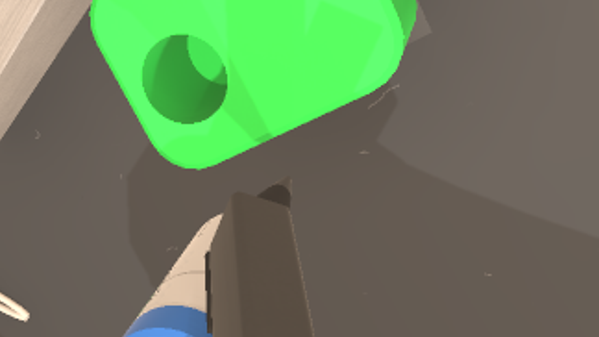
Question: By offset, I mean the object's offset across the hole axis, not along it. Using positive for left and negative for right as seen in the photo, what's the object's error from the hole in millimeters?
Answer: -24.8 mm
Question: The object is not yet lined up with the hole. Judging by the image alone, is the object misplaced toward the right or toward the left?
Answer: Toward the right
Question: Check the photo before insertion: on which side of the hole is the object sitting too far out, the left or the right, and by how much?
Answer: The right, 24.8 mm
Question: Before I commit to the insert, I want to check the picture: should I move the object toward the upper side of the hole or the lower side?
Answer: Move it toward the upper side in the picture.
